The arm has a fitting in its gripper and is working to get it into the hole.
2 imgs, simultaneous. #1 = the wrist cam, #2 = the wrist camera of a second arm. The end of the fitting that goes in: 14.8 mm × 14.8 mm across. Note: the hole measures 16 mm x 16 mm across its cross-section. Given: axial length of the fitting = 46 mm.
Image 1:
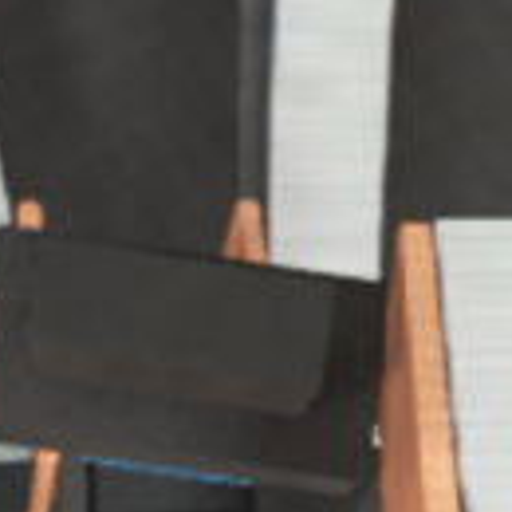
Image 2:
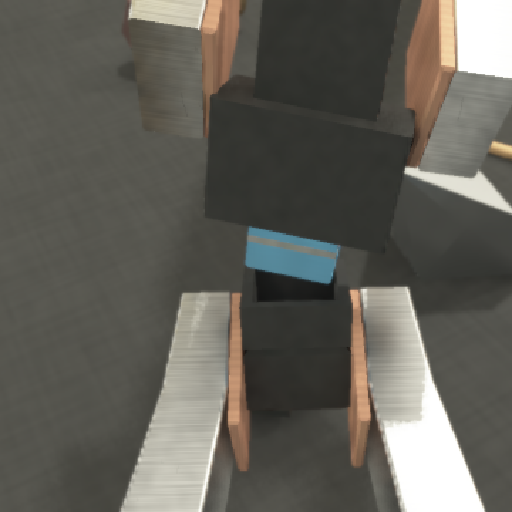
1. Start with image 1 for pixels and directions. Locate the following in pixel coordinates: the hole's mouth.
(170, 445)

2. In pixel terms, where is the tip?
(180, 390)

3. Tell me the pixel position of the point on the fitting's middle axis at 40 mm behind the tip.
(180, 327)

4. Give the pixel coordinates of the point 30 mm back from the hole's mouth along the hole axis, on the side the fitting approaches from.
(230, 446)

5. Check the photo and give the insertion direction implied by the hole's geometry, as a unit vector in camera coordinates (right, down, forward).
[-0.19, 0.03, 0.98]

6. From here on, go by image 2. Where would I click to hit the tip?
(295, 256)

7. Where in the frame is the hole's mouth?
(295, 281)

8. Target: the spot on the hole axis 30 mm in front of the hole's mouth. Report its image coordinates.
(291, 119)

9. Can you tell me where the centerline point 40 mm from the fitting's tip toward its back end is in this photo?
(331, 13)

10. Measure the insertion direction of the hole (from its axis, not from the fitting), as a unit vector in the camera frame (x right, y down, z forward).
[0.01, 0.86, 0.51]

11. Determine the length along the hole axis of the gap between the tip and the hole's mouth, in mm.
7.2 mm

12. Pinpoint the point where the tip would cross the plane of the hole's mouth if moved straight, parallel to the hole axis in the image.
(296, 293)

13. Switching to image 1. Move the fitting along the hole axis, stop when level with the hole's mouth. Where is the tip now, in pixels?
(167, 392)

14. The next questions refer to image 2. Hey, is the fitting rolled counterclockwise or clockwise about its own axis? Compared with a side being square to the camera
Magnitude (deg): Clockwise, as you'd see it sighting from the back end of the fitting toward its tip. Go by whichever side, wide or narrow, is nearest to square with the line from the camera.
Clockwise, 7 degrees

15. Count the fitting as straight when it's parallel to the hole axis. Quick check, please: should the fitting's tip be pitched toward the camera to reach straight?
Yes

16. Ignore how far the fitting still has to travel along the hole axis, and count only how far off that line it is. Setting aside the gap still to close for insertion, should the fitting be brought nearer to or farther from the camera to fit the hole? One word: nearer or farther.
farther

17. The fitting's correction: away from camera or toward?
Away from the camera.

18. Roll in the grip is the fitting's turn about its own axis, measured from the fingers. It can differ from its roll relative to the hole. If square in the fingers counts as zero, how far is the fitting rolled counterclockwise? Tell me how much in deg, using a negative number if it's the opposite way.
-9

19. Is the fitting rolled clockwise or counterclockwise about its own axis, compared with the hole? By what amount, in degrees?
Clockwise, 11 degrees

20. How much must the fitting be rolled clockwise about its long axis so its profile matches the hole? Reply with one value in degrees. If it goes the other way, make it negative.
-11

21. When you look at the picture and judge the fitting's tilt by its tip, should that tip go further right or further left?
The tip should go further right.

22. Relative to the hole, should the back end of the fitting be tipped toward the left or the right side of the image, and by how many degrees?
Toward the left side, 9 degrees
